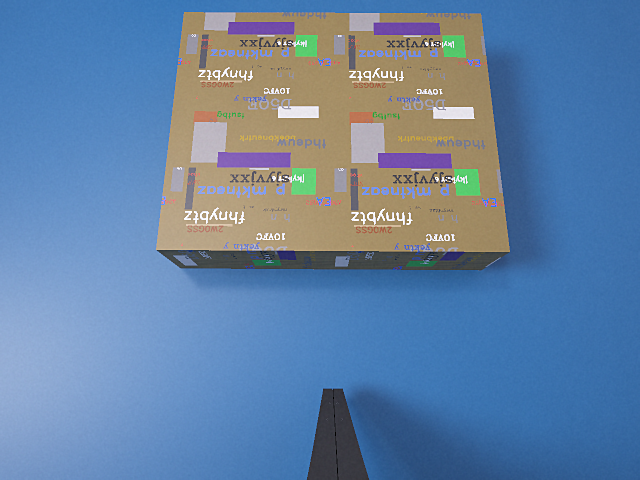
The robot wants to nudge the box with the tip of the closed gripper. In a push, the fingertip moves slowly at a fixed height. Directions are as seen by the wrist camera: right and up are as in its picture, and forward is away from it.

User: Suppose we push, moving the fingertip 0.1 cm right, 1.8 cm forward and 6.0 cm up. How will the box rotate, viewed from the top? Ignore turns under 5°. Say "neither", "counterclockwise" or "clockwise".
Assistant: neither
